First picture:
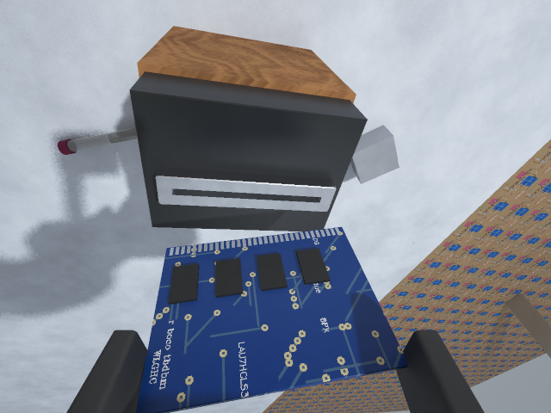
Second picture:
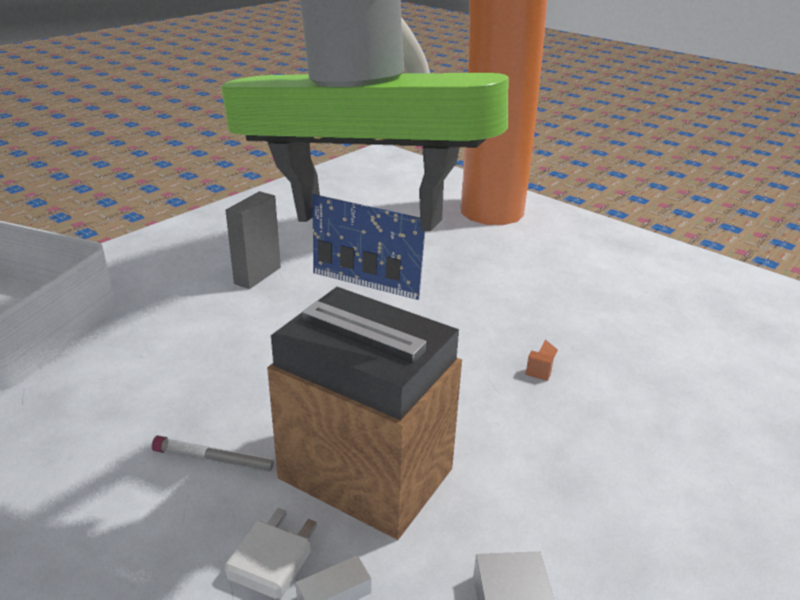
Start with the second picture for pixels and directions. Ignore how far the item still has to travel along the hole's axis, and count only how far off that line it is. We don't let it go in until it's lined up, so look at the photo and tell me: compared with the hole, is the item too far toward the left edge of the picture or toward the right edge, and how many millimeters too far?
Toward the right edge, 2 mm
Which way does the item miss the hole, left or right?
right
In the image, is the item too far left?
No
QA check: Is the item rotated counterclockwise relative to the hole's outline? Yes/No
Yes
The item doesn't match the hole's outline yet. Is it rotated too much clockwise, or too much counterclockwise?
It's rotated too much counterclockwise.
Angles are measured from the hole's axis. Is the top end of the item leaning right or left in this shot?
Right.
